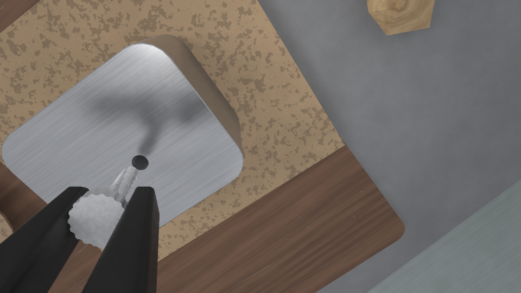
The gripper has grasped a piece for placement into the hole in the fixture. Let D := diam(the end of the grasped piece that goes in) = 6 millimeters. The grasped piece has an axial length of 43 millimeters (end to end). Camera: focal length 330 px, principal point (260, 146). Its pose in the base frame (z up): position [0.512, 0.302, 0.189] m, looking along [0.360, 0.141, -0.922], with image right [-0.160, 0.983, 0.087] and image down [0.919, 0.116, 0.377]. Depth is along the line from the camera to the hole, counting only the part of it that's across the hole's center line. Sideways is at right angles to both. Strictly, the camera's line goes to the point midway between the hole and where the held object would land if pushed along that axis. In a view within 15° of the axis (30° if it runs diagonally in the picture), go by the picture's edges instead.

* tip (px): (130, 173)
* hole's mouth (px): (140, 162)
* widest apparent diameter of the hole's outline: 17 px
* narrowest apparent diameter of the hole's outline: 15 px
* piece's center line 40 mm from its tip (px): (101, 216)
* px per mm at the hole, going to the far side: 2.2
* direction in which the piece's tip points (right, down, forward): [-0.18, -0.20, 0.96]
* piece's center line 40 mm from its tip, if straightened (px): (89, 240)
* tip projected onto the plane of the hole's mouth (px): (138, 161)

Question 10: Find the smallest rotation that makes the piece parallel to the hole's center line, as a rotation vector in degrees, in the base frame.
[4, 11, 0]

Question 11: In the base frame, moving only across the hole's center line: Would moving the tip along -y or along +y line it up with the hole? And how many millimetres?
+y, 1 mm

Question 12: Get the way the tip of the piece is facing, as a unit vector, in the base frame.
[0.19, -0.07, -0.98]

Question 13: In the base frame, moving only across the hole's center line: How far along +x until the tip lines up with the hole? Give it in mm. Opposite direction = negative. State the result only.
0

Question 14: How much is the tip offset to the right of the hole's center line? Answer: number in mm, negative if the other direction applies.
-1

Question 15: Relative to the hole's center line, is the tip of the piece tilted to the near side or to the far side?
far side

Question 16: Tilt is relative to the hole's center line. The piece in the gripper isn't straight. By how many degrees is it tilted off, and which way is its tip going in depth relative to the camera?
12°, tip away from the camera

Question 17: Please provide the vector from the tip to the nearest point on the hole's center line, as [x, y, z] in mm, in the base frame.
[0.4, 0.8, 0.0]

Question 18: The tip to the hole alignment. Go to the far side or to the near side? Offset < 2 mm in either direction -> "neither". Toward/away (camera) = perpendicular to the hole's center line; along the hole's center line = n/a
neither
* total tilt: 12°
